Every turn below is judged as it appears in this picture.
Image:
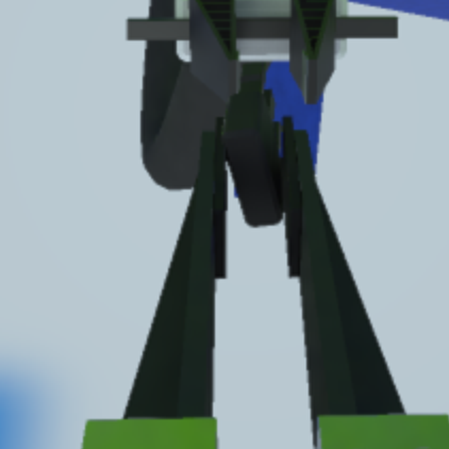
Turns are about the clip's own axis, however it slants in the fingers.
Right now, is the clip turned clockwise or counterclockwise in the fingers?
counterclockwise
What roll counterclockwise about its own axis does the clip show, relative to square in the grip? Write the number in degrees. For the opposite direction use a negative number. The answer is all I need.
13
